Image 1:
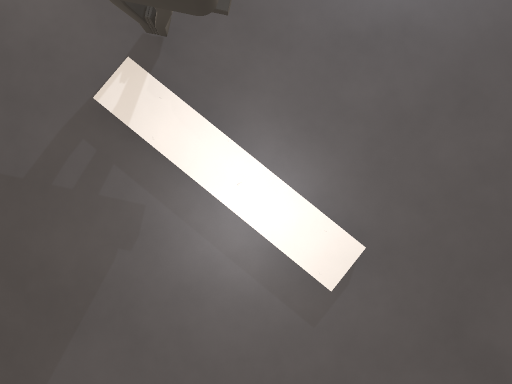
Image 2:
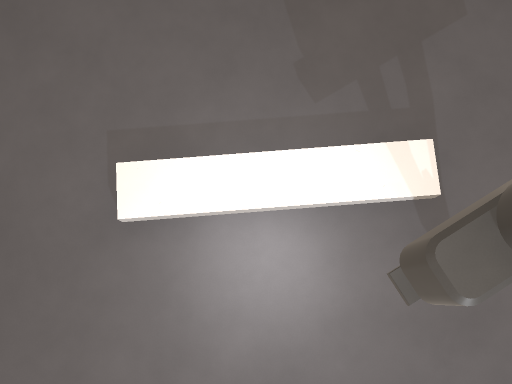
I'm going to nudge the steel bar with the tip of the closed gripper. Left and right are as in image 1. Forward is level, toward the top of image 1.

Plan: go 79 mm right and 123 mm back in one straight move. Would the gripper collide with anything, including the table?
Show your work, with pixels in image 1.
Path of the gripper's tip: (158, 24) to (253, 172)
Height above the table: 8 mm to 8 mm
After 81 mm, a finger hits the steel bar at (194, 110).
Answer: Yes
